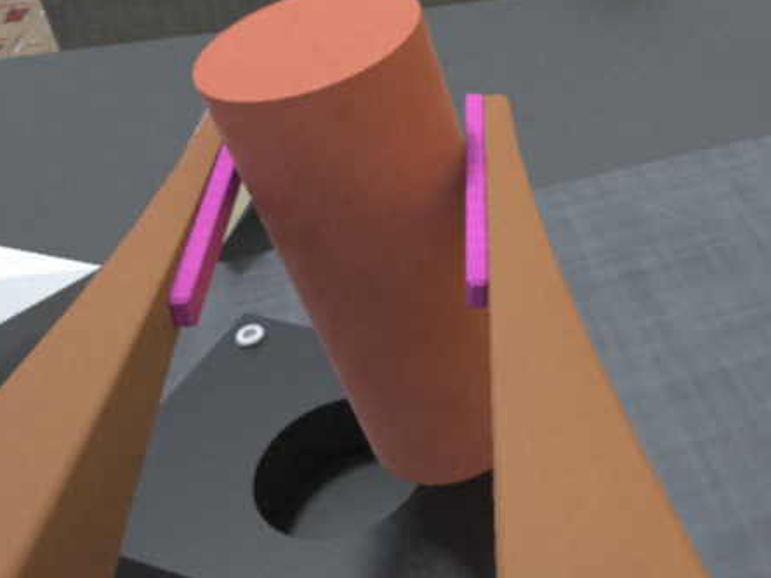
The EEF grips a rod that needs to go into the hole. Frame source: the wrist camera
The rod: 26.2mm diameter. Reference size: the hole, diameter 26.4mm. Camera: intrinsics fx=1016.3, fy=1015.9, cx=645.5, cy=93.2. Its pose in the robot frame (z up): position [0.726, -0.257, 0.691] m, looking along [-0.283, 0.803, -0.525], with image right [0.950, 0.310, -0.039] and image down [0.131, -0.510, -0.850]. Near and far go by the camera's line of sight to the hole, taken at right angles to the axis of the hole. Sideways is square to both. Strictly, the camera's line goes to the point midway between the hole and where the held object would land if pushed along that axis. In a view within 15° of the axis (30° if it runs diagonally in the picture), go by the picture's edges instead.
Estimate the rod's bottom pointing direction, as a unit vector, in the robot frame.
[0.12, 0.06, -0.99]
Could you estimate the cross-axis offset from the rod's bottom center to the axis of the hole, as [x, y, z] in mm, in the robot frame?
[-17.8, -7.0, 0.0]
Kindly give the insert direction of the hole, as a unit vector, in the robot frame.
[0.00, 0.00, -1.00]
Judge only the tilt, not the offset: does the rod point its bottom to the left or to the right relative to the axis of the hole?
Right
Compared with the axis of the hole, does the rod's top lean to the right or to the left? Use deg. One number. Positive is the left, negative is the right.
7.3
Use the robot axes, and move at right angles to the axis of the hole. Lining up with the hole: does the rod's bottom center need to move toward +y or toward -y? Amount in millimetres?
7 mm -y
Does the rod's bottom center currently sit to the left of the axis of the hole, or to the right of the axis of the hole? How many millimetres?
18 mm right
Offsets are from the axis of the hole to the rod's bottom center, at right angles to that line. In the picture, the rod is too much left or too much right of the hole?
Too much right
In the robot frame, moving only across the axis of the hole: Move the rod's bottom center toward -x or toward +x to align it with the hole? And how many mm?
18 mm -x
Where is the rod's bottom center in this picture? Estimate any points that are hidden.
(457, 408)
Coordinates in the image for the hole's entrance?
(341, 463)
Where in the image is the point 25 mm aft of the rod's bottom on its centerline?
(408, 286)
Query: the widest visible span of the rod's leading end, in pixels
183
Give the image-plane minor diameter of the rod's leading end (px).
128
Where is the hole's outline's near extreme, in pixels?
(354, 533)
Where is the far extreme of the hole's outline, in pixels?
(330, 401)
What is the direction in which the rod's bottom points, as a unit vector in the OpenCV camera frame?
[0.17, 0.83, 0.53]
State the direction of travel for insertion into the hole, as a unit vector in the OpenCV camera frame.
[0.04, 0.85, 0.52]
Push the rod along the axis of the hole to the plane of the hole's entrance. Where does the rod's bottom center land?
(466, 454)
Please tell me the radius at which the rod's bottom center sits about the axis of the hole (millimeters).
19
